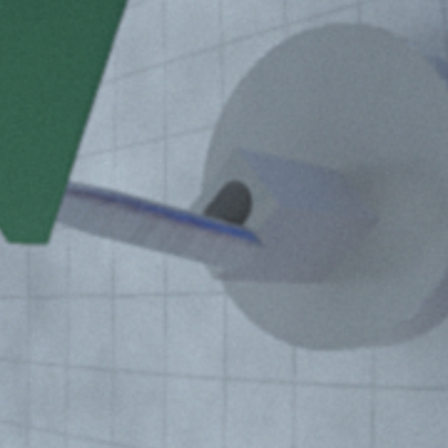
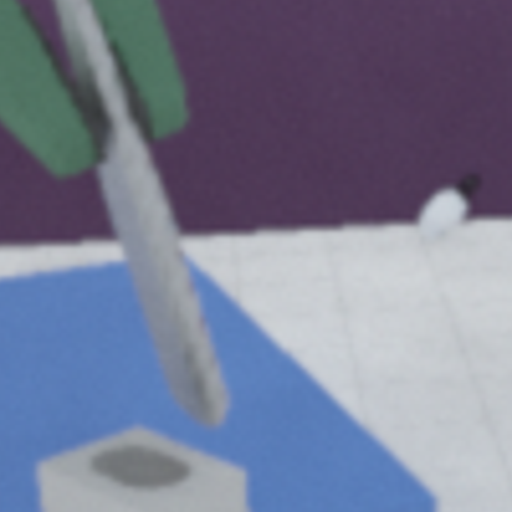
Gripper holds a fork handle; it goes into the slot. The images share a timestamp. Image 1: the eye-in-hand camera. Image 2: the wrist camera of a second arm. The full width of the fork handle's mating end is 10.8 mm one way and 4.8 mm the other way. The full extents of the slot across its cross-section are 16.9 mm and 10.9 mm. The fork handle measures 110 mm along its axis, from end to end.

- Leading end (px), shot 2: [206, 417]
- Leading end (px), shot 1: [254, 253]
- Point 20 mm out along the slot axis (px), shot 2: [128, 332]
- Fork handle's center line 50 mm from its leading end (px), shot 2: [110, 120]
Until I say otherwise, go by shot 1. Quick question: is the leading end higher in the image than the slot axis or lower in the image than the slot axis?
Lower
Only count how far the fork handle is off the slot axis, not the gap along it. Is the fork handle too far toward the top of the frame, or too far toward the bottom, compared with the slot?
Too far toward the bottom
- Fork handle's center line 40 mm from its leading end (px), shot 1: [82, 207]
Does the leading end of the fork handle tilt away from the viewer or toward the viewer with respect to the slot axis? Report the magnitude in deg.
Toward, 17°
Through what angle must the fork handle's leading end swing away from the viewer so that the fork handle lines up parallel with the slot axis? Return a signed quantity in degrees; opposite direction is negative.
17
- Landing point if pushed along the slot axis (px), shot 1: [262, 253]
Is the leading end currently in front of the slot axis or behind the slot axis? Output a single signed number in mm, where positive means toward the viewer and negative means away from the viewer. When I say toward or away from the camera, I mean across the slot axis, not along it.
11.7
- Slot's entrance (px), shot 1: [225, 214]
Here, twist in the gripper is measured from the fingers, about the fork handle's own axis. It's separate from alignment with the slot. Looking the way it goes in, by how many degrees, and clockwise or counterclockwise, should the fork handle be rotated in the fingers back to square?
It should be rotated 18° clockwise back to square.
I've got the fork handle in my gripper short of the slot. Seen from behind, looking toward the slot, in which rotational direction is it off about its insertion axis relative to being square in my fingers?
Counter-clockwise
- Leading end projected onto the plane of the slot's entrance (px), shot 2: [207, 434]
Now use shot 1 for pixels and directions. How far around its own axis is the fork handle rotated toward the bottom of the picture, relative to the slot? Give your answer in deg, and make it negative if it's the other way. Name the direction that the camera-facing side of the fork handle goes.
1
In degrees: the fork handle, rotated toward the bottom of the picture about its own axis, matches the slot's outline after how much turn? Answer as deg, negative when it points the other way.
-1
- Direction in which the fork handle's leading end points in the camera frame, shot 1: [0.89, 0.25, 0.38]
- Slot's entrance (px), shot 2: [140, 466]
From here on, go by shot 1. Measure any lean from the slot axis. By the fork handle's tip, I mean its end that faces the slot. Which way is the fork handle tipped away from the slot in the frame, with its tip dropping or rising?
dropping
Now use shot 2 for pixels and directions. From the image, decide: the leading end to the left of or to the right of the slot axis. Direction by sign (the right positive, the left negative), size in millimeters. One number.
9.9
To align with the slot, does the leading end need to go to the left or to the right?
Left
